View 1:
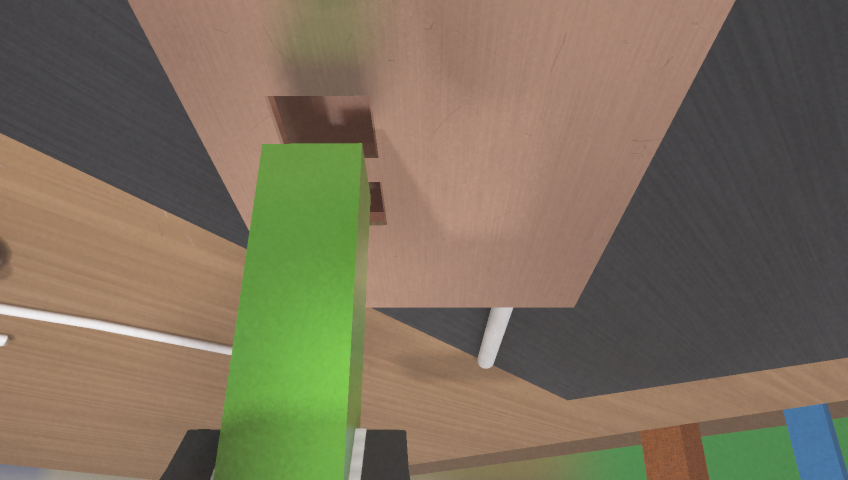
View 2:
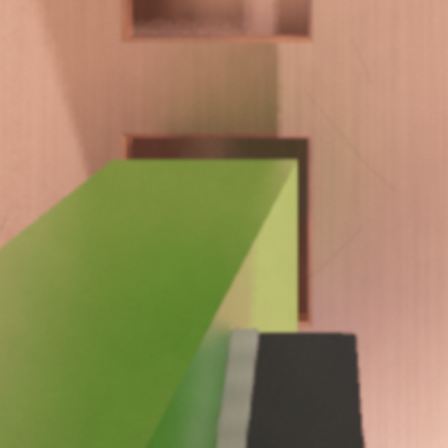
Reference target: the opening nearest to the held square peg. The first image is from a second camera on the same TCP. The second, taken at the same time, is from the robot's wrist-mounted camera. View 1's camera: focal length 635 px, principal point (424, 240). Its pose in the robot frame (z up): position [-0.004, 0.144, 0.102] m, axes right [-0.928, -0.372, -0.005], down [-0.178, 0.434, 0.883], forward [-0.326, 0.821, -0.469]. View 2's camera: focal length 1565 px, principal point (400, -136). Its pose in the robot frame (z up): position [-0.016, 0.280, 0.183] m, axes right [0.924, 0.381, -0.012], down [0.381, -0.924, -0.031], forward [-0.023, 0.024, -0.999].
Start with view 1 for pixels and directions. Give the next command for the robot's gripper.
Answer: It's lined up and straight, so guide it straight in.
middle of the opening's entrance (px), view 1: (325, 129)
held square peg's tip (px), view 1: (319, 171)
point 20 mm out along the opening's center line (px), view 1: (316, 218)
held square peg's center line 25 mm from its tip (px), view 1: (308, 295)
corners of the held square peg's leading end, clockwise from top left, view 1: (262, 143), (362, 143), (370, 196), (282, 196)
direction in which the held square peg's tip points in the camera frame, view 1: [0.00, -0.88, 0.47]
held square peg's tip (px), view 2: (204, 253)
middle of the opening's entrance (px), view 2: (216, 230)
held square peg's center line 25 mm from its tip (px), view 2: (159, 322)
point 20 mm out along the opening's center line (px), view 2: (187, 276)
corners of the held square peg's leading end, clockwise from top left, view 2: (112, 159), (297, 159), (297, 347), (111, 346)
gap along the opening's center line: 10 mm
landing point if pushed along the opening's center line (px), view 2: (218, 231)
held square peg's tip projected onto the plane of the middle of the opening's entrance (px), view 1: (324, 128)
